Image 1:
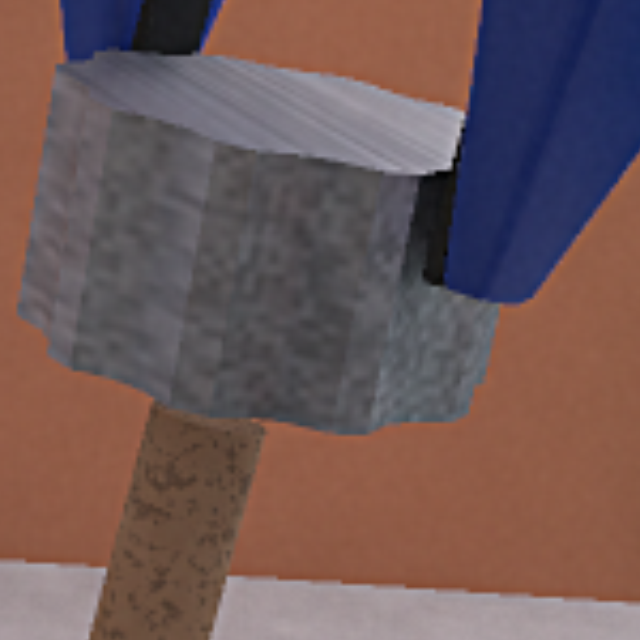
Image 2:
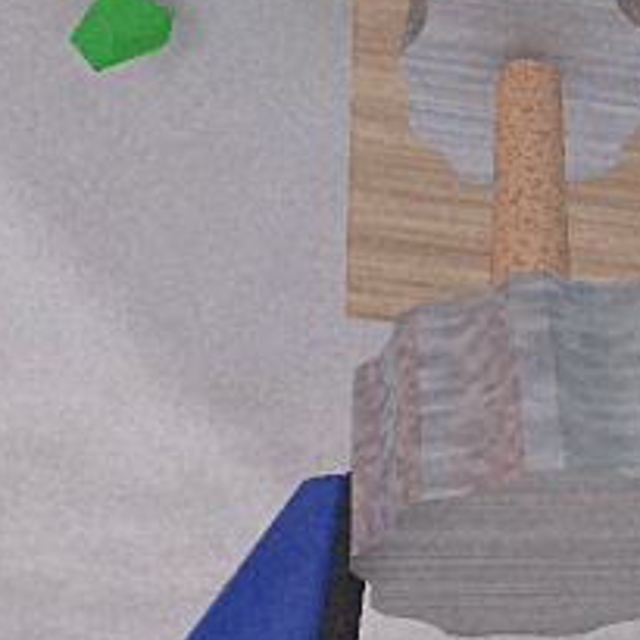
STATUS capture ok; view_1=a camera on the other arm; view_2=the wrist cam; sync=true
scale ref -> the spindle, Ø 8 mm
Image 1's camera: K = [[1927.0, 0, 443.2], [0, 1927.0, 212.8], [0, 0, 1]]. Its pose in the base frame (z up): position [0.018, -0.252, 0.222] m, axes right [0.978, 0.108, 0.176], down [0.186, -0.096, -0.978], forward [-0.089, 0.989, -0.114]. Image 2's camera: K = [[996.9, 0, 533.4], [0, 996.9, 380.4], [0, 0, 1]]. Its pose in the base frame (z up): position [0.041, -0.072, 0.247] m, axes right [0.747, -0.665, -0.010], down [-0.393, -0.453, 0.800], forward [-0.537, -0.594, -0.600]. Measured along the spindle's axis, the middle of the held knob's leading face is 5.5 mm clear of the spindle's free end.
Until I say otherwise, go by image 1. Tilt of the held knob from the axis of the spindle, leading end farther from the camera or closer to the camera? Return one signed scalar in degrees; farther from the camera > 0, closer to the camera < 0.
9
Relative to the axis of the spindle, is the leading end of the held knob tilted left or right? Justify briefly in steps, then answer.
Leading end at (254, 344)
10 mm back along its center line: (280, 203)
If it were straight, that would be at (292, 202)
The difference has a component of 10.9 px left
At about 14.86 px/mm, that's 10.9 / 14.86 = 0.7 mm
Its rear end leans asin(0.7 / 10) = 4° that way, so its leading end points right
=> Right
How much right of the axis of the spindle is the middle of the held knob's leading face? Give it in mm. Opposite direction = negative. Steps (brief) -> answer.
Leading end at (254, 344), spindle at (209, 415)
Gap along the axis ≈ 5.5 mm
Pushed straight on, it lands at (233, 421)
Its miss has a component of 24.9 px right
Scale that way ≈ 14.71 px/mm
Offset = 24.9 / 14.71 = 1.7 mm
=> 1.7
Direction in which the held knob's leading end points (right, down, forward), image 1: [-0.20, 0.96, 0.22]
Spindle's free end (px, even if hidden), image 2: (530, 356)
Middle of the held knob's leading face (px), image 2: (539, 389)
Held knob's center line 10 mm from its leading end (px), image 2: (550, 491)
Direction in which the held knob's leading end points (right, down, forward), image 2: [-0.09, -0.83, 0.55]
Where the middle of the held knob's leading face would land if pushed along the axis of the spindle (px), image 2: (539, 344)
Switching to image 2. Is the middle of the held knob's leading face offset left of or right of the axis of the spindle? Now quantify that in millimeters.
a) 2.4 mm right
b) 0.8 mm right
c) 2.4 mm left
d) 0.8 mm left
b
